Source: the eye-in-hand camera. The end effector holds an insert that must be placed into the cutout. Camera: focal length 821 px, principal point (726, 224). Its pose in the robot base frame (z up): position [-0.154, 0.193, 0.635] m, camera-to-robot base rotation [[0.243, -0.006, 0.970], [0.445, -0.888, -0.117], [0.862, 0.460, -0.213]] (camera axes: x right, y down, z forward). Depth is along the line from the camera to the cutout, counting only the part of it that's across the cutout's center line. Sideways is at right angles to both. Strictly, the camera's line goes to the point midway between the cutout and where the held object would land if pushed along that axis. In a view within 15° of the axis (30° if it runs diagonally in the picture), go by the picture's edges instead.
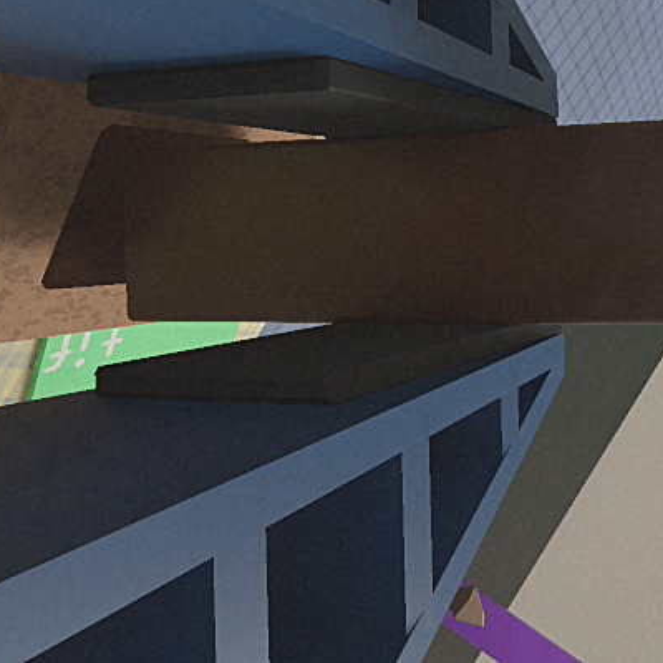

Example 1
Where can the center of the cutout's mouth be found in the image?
(156, 209)
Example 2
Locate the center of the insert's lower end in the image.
(194, 233)
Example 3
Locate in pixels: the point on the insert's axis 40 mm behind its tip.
(567, 224)
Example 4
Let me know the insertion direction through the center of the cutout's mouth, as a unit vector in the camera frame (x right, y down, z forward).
[-0.86, -0.46, 0.21]
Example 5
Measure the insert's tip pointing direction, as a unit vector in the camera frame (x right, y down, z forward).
[-0.97, 0.02, 0.23]
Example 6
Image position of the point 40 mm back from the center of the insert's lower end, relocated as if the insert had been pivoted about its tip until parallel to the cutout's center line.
(519, 441)
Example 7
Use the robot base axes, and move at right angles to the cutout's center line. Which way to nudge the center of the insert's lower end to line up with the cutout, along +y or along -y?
+y
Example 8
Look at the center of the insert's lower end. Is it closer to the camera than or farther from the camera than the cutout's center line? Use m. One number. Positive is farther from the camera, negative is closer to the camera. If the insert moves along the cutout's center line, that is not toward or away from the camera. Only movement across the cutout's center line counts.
+0.0018
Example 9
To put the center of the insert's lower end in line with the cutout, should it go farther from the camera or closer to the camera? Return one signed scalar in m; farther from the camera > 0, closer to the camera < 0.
-0.0018
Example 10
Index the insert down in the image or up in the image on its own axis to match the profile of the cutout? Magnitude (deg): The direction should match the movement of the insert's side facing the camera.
0°
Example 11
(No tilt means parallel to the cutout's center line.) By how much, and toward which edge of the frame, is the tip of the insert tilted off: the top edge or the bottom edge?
26° toward the bottom edge
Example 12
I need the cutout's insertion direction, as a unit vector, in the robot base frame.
[0.00, 0.00, -1.00]
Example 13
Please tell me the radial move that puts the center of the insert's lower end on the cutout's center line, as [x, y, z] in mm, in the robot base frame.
[-1.6, 0.8, 0.0]
